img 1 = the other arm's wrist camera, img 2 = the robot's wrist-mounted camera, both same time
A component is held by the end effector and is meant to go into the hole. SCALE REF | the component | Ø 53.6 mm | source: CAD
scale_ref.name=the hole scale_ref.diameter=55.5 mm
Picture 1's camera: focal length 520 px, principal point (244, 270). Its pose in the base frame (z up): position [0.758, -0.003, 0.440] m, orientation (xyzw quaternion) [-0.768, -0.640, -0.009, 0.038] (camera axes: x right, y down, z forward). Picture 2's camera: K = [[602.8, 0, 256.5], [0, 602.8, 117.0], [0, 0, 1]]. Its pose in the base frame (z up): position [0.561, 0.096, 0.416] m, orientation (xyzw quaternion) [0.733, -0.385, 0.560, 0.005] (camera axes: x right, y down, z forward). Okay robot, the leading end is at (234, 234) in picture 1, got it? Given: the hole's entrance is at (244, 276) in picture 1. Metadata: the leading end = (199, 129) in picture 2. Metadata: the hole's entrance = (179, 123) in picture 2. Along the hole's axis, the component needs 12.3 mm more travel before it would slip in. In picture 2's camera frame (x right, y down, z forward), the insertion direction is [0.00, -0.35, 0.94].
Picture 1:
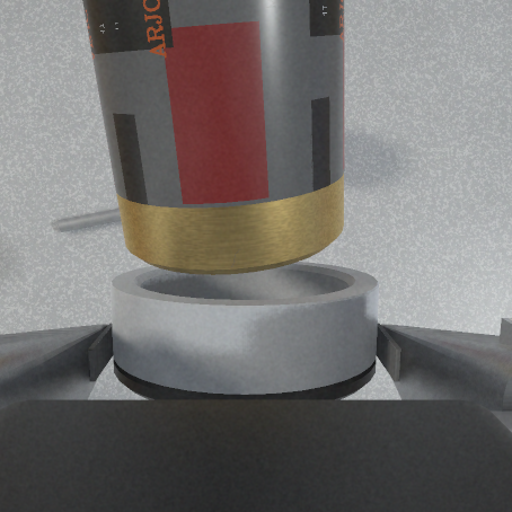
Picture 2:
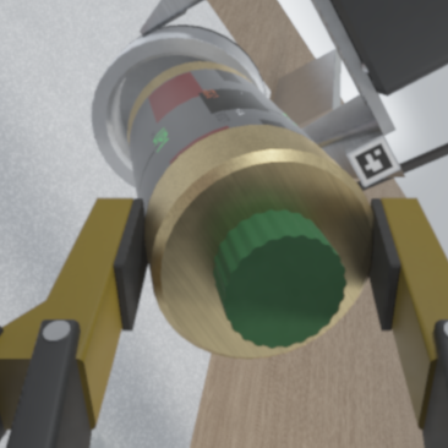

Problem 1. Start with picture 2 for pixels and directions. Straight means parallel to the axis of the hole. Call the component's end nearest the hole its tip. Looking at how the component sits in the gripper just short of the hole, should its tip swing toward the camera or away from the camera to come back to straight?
Its tip should swing 7.5° toward the camera.

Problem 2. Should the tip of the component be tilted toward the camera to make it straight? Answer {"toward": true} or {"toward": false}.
{"toward": true}

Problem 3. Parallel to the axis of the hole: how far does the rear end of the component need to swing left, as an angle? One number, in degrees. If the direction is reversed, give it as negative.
12.9

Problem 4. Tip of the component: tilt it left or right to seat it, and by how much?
Right by 12.9°

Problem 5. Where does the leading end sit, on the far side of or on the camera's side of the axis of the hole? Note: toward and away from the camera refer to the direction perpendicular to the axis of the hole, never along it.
camera's side

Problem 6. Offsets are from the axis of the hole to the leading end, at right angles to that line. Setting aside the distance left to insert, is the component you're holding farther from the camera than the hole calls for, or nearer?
Nearer
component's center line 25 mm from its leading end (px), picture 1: (226, 132)
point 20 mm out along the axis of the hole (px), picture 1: (244, 202)
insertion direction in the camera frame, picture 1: [0.00, 0.99, 0.16]
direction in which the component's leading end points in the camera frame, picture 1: [0.07, 0.92, 0.39]
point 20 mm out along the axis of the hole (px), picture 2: (172, 142)
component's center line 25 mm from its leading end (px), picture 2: (211, 152)
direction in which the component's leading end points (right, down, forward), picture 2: [-0.25, -0.28, 0.93]
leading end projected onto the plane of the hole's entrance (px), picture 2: (201, 118)
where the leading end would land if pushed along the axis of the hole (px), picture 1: (234, 282)

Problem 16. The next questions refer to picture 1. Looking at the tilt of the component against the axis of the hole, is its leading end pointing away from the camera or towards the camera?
away

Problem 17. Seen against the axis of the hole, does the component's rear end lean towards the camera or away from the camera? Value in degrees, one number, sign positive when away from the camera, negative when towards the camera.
-14.3
